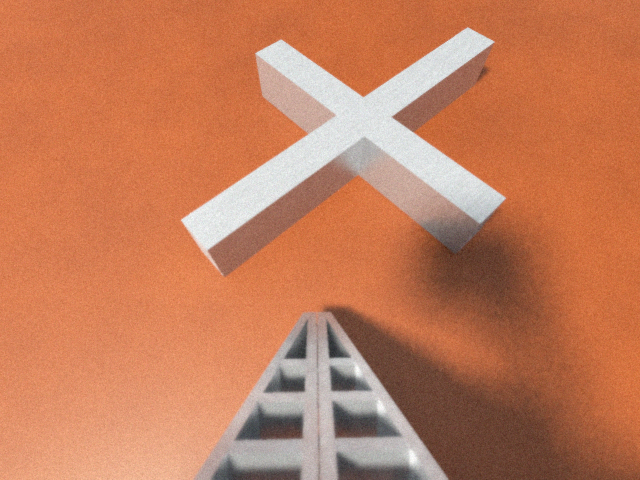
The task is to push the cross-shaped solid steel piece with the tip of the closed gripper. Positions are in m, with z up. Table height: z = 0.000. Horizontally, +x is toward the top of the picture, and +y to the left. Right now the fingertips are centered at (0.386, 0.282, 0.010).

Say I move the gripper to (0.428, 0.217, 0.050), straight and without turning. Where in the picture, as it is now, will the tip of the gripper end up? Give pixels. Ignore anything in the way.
(569, 133)

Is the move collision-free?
Yes

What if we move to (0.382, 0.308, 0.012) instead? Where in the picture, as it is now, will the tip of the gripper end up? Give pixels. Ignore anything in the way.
(230, 344)

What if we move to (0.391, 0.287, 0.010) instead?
(300, 316)
